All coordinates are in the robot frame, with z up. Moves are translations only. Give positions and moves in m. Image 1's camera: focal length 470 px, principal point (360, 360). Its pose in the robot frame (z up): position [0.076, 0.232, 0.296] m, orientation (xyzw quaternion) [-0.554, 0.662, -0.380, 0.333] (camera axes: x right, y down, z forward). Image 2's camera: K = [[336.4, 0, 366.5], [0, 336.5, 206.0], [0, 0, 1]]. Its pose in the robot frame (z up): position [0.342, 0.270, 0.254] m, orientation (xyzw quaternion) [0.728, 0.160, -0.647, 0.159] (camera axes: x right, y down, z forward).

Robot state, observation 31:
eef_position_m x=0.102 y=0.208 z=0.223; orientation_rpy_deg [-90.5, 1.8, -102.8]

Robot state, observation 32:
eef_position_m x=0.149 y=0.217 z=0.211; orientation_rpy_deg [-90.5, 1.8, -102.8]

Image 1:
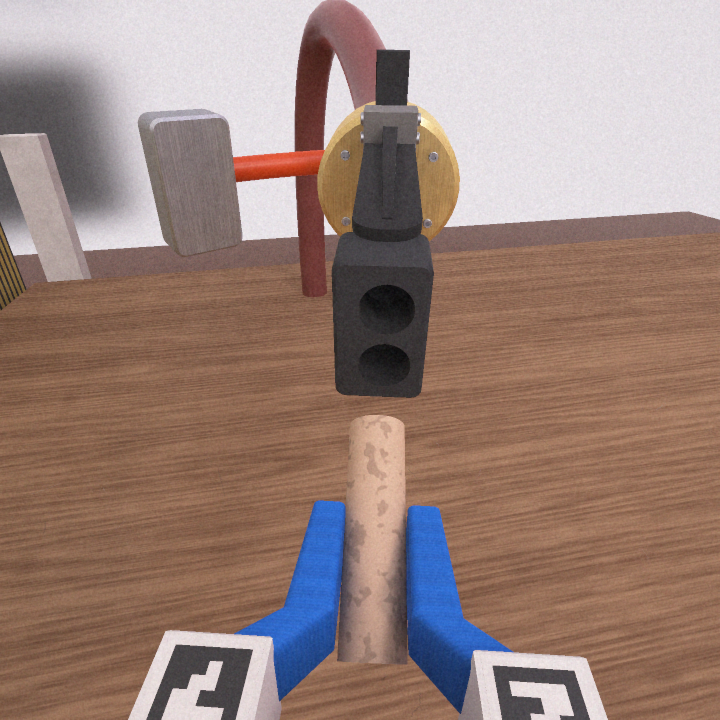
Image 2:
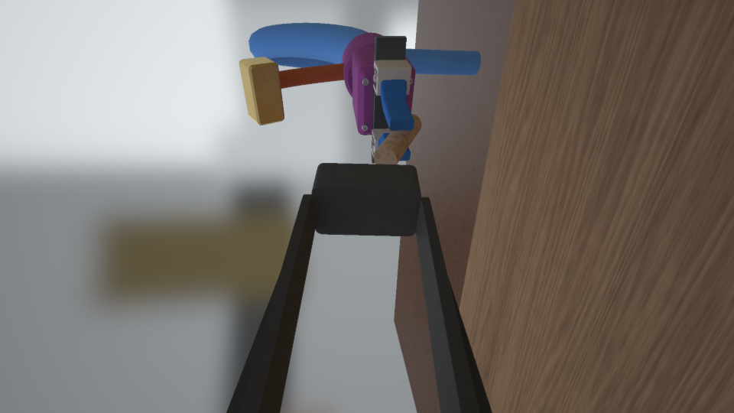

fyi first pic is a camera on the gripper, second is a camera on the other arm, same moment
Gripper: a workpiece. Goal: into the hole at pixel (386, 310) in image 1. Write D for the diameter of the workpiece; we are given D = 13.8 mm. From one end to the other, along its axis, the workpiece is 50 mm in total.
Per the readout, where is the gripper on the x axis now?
0.149

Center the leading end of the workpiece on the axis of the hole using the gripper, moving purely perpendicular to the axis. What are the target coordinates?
x=0.146 y=0.216 z=0.229

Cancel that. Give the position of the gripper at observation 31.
x=0.102 y=0.208 z=0.223

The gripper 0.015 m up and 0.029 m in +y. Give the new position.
x=0.149 y=0.246 z=0.226
